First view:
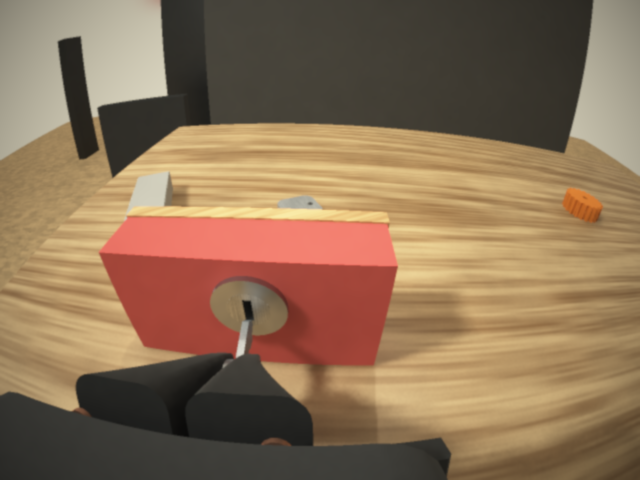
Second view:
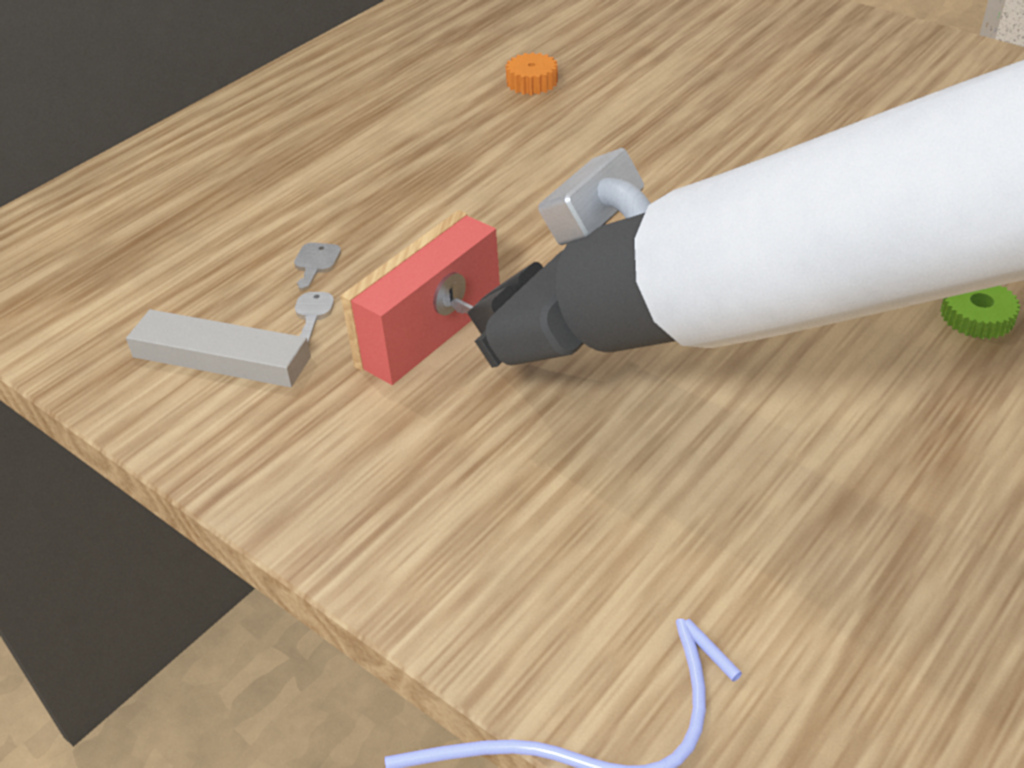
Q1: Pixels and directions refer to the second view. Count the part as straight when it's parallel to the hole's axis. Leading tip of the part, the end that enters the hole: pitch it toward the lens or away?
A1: Away

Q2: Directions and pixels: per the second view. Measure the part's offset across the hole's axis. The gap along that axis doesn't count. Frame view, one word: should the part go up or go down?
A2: up

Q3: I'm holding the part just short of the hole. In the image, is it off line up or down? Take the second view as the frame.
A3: down

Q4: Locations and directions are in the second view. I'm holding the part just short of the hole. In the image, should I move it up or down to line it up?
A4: up

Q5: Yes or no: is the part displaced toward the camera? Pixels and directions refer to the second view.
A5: No
